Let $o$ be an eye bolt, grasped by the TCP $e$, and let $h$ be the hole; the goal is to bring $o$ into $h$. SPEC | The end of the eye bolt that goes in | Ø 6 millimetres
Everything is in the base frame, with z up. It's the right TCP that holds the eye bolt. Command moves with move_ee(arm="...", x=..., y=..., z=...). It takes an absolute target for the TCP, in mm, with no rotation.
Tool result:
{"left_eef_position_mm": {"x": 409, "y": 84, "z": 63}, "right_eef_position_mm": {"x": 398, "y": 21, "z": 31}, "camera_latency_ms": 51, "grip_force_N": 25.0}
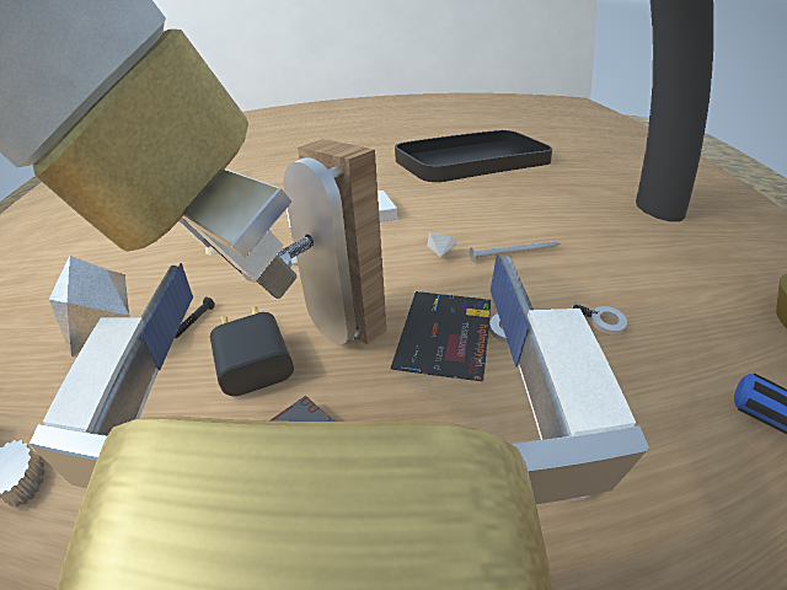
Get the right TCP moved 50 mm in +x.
move_ee(arm="right", x=448, y=21, z=31)
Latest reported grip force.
25.0 N
